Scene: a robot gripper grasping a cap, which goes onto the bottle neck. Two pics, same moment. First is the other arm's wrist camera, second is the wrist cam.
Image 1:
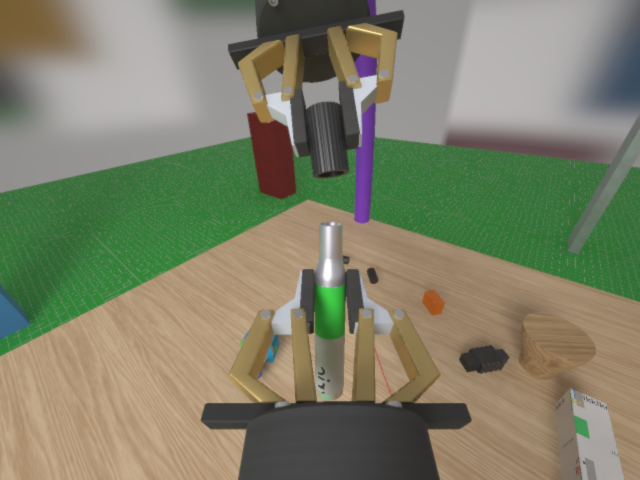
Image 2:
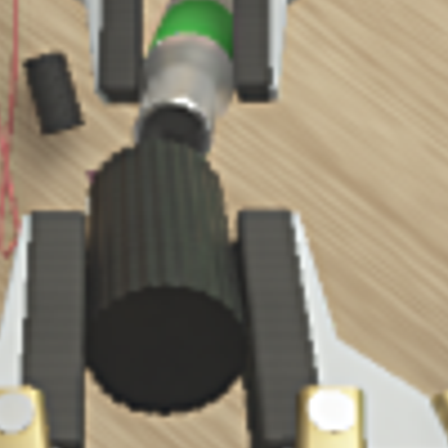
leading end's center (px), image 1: (331, 174)
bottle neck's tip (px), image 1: (330, 223)
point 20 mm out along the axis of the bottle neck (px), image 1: (331, 184)
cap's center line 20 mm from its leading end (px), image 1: (326, 134)
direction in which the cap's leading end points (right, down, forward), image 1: [0.13, 0.99, 0.04]
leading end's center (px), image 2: (155, 198)
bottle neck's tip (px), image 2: (171, 136)
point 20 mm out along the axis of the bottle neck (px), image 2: (159, 183)
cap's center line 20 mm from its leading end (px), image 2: (161, 288)
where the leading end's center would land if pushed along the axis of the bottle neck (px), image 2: (171, 137)
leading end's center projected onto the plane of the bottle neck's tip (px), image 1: (330, 223)
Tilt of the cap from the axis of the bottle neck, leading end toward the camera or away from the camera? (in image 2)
toward
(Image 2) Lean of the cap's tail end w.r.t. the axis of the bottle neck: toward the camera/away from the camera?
away
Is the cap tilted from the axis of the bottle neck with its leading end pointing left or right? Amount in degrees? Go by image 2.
10° left
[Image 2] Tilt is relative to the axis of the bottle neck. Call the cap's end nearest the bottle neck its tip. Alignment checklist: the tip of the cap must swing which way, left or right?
right
